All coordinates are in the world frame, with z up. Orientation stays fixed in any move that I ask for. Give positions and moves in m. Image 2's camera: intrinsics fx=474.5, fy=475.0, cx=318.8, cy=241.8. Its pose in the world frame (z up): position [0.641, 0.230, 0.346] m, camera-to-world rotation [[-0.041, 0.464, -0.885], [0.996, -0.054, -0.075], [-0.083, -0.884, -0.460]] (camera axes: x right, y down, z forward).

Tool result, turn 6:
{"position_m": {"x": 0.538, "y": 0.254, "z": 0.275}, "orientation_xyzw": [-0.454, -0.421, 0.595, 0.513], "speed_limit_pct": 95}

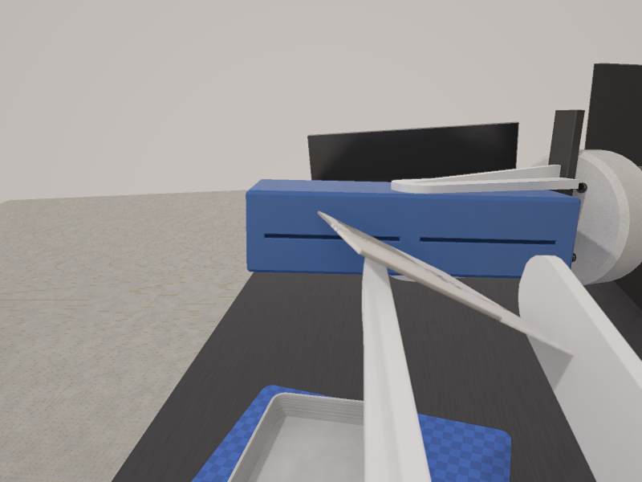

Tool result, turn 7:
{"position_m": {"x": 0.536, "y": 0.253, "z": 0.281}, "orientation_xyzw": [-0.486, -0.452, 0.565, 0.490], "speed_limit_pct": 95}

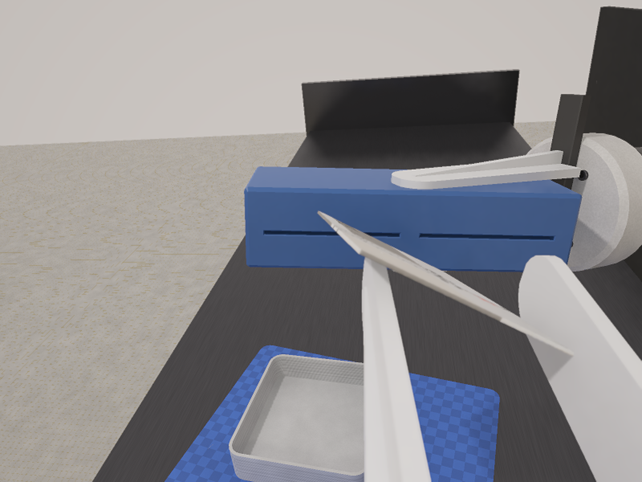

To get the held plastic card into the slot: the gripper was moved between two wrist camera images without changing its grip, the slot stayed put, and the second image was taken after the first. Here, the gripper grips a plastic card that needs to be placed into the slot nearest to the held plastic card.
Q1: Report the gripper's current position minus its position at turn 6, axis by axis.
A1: {"x": -0.002, "y": -0.001, "z": 0.006}

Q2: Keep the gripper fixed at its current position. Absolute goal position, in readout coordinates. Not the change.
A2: {"x": 0.536, "y": 0.253, "z": 0.281}

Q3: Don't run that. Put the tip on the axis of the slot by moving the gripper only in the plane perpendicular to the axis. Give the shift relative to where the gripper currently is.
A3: {"x": 0.001, "y": -0.018, "z": 0.001}
